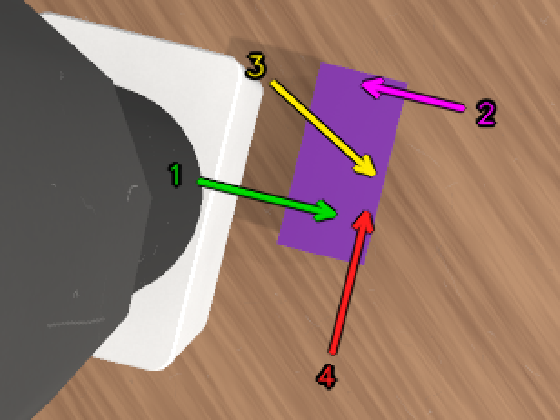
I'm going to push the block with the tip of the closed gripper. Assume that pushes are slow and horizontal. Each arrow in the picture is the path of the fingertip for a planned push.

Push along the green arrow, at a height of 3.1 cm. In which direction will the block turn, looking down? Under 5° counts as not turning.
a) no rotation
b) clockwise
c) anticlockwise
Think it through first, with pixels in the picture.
The push goes from (200, 181) to (332, 213).
In the picture, it goes mostly right.
The center of mass is at (343, 163).
The push's line passes below the center of mass.
Pushing right, below the center of mass, turns it counterclockwise.
Answer: c
